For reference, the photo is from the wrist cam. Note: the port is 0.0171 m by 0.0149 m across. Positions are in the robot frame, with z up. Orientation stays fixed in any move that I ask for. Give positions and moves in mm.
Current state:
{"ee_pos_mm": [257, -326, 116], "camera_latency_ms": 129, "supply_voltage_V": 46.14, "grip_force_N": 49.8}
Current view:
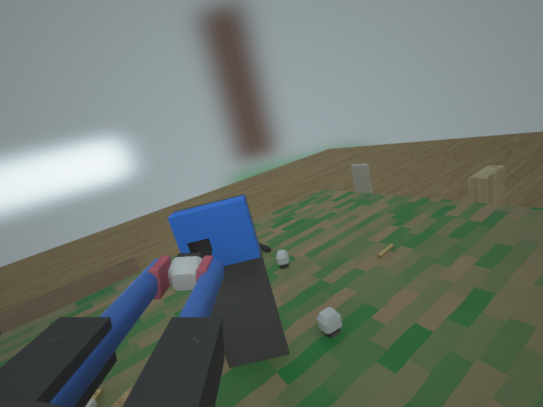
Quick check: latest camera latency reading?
129 ms
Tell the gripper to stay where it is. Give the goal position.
[257, -326, 116]
